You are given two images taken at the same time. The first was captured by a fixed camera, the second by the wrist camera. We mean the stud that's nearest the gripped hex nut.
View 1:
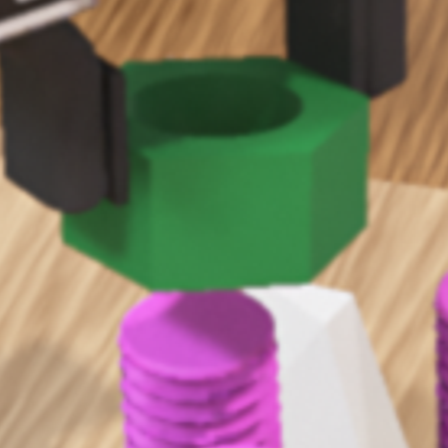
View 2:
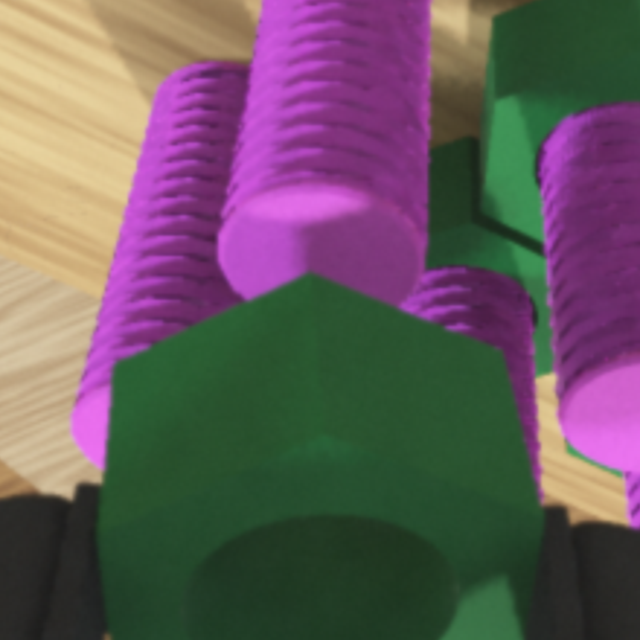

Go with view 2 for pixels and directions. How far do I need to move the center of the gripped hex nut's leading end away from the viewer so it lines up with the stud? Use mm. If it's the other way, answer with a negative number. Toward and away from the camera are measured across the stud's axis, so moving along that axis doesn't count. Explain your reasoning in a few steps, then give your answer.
View 2: leading end at [307, 432], stud at [320, 263]
View 1: leading end at [215, 237], stud at [197, 325]
Let g be the gap along the axis, d the offset away from view 2's camera, and s the offset to the right in view 2
s ≈ 0.3 mm
In view 2 it looks 14.4 mm out along the axis: 0.74 g + 0.67 d = 14.4
In view 1 it looks 10.5 mm out along the axis: 0.82 g - 0.48 d + 0.3 s = 10.5
Solving: g = 15.4 mm, d = 4.5 mm
Answer: -4.5
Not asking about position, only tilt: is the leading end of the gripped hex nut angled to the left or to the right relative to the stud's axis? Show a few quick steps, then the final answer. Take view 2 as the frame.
Leading end at [307, 432]
10 mm back along its center line: [314, 529]
If it were straight, that would be at [296, 537]
The difference has a component of 16.9 px to the right
At about 12.55 px/mm, that's 16.9 / 12.55 = 1.3 mm
Its back end leans asin(1.3 / 10) = 7° that way, so its leading end points to the left
Answer: left
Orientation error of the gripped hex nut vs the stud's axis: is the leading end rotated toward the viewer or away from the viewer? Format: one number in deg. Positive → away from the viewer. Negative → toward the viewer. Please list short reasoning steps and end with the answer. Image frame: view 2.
If it were straight, the gripped hex nut would be seen about 55° from end-on
It's seen about 48° from end-on
Its back end leans 55 - 48 = 7° toward the viewer, so its leading end points away from the viewer
Answer: 7
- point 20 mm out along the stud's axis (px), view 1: [190, 188]
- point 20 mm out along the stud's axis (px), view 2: [301, 447]
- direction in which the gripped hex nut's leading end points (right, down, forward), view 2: [-0.05, -0.53, 0.84]
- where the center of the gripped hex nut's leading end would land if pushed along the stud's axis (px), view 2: [320, 296]
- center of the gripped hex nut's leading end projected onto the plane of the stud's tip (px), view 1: [220, 341]
